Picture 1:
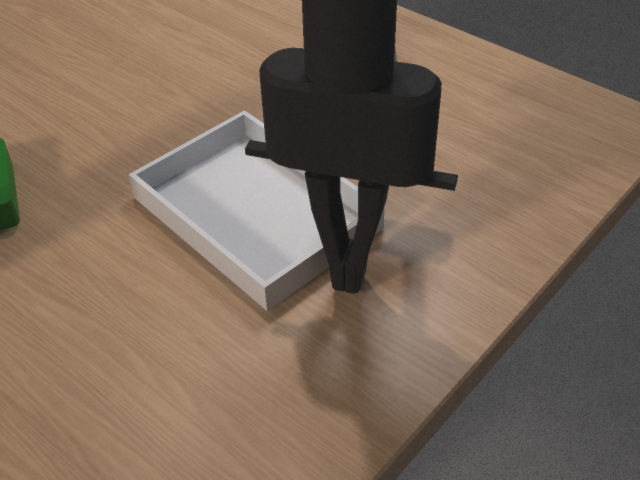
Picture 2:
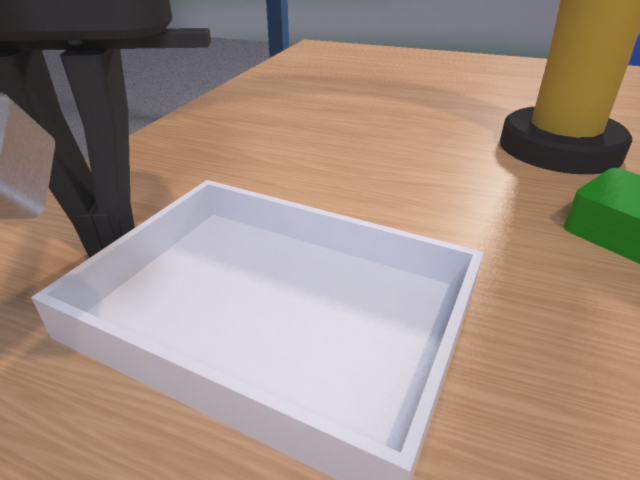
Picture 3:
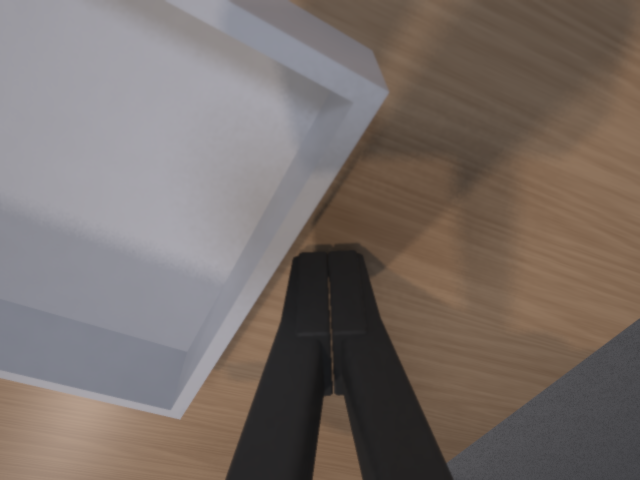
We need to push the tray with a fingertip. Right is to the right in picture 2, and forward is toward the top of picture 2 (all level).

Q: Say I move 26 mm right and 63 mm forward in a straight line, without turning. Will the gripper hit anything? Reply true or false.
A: false
